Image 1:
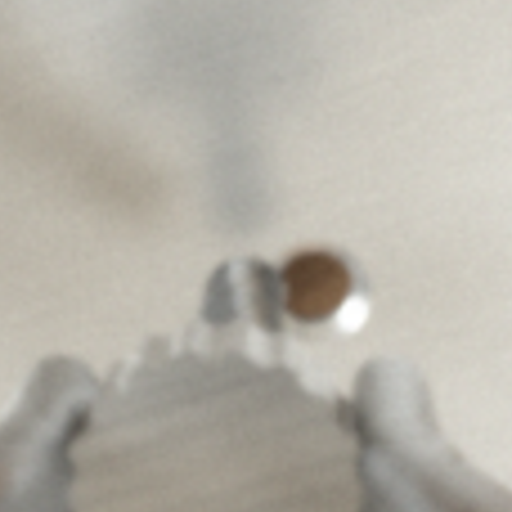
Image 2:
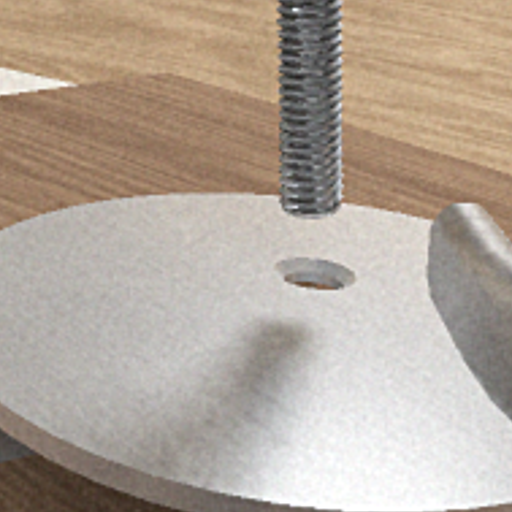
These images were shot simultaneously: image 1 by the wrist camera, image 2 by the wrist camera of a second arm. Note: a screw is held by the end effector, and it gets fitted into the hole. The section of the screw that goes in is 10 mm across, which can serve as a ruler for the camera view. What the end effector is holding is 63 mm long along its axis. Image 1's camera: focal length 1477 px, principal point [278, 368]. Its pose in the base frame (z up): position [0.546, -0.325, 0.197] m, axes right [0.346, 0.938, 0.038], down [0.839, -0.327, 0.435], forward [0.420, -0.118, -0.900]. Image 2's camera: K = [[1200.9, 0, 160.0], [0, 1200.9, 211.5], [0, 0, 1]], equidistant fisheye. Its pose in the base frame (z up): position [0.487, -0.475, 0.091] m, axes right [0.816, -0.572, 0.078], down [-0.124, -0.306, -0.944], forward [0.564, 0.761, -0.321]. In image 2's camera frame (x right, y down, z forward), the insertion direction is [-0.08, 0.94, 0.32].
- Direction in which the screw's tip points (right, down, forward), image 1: [0.02, -0.30, 0.95]
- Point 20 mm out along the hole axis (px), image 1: [325, 358]
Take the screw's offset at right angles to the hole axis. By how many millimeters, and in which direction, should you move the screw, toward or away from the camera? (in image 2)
11.0 mm away from the camera
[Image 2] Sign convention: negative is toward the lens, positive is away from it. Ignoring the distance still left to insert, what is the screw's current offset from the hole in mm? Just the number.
-11.0
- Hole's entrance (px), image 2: [314, 273]
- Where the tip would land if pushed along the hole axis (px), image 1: [243, 248]
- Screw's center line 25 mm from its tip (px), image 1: [236, 354]
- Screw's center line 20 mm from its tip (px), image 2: [310, 85]
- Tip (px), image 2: [310, 207]
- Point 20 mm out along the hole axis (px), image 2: [329, 159]
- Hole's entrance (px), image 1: [315, 293]
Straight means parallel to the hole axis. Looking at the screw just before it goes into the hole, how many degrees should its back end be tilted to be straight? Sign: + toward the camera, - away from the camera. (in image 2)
-6°
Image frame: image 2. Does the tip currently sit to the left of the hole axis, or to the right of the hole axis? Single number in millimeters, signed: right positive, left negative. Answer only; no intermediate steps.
-2.0
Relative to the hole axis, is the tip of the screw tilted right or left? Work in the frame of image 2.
Right
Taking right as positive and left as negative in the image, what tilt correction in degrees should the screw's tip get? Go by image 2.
-6°
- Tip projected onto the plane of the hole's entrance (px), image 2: [299, 296]
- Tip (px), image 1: [245, 294]
